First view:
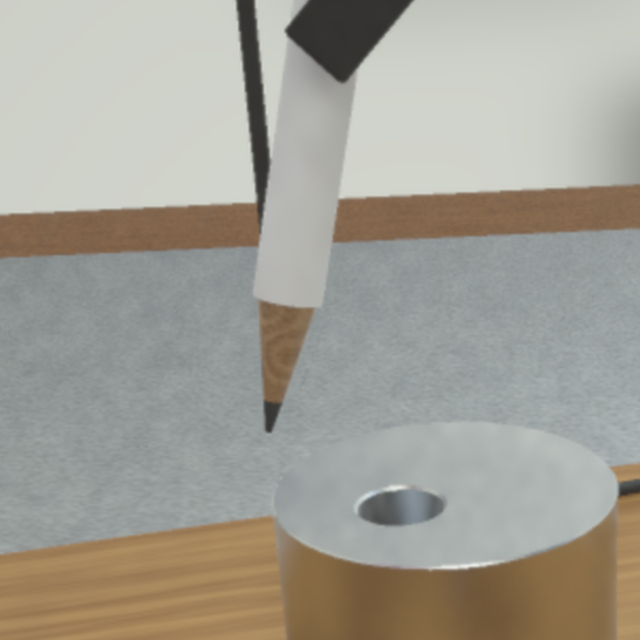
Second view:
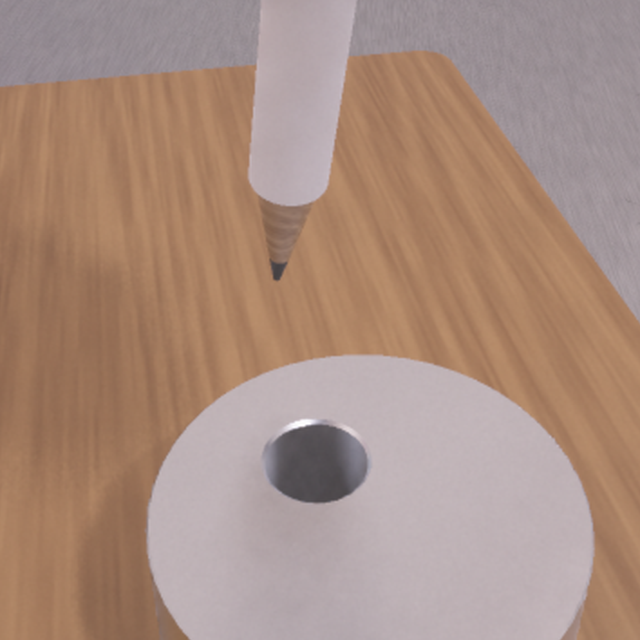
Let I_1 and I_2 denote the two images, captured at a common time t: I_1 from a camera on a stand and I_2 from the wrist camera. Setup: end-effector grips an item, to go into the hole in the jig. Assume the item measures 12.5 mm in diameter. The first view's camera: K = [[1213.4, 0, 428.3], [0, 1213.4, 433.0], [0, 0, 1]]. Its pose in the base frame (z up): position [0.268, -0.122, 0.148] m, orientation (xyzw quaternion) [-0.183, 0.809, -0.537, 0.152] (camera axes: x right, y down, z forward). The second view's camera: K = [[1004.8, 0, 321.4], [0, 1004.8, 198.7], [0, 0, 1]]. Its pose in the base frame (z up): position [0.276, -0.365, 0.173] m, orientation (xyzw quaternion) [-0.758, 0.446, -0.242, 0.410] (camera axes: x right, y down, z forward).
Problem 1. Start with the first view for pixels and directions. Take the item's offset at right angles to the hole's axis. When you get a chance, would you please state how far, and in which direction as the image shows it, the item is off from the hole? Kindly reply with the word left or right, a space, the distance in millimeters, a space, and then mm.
left 23.8 mm

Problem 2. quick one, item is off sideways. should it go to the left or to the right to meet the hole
to the right

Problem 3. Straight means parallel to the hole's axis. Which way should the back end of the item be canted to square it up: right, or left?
It should be canted left.

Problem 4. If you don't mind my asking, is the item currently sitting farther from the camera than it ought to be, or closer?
closer

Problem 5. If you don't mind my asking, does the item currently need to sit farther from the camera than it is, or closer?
farther

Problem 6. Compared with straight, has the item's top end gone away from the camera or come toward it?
Away

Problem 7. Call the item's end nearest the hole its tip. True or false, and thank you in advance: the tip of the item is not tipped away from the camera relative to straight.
True
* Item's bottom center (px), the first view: (268, 431)
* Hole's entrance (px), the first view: (400, 504)
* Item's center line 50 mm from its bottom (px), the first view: (307, 158)
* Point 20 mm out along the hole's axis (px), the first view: (394, 409)
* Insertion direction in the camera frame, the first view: [0.05, 0.93, 0.38]
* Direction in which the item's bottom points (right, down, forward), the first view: [-0.17, 0.95, 0.27]
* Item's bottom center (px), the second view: (276, 278)
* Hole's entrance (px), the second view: (316, 459)
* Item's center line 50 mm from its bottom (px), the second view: (303, 48)
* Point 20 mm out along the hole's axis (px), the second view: (316, 369)
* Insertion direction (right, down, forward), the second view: [0.00, 0.84, 0.55]
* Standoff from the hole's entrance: 19.7 mm
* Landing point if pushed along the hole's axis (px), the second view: (279, 362)
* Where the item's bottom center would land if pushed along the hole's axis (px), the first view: (278, 527)

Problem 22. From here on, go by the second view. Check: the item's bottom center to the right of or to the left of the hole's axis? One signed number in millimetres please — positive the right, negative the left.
-6.1

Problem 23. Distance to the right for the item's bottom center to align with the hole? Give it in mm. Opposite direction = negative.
+6.1
